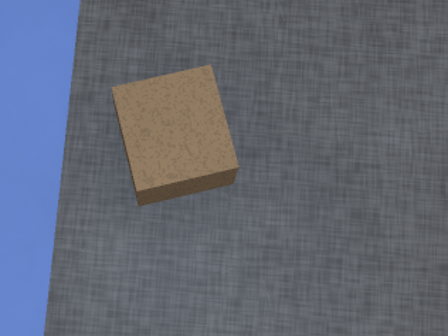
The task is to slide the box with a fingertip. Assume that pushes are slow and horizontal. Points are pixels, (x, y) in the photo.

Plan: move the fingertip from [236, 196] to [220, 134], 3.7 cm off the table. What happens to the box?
It slides, and turns counterclockwise by about 30° (seen from above).
